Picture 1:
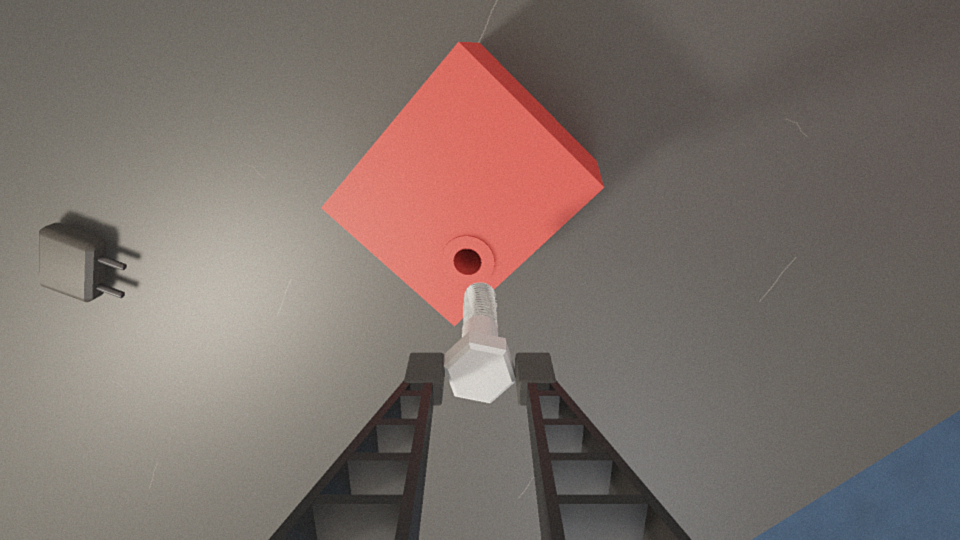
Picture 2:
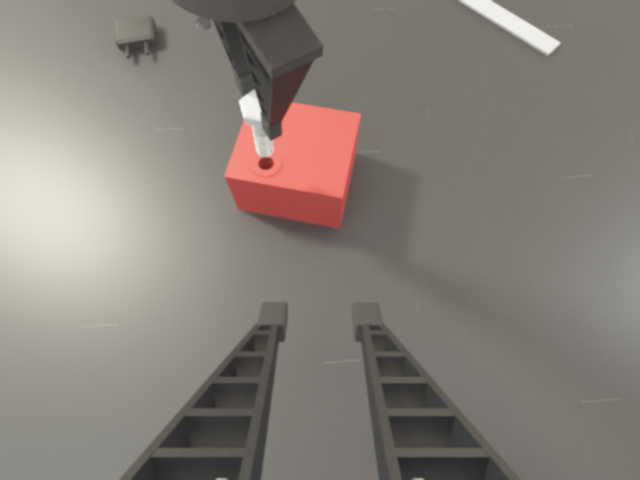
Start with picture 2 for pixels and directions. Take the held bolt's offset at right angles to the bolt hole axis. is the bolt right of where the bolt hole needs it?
yes
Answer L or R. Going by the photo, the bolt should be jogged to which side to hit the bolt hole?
L
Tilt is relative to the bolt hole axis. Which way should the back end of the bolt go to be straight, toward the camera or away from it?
Away from the camera, by 8°.
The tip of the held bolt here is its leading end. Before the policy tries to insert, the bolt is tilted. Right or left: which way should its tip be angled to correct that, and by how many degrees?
Right, 2 degrees
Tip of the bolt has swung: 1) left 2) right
1
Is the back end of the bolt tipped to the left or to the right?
right
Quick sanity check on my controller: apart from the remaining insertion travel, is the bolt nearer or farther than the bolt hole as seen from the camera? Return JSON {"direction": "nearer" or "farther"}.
{"direction": "nearer"}
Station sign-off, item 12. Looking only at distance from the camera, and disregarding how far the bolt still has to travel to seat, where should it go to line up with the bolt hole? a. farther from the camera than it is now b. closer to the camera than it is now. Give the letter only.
a
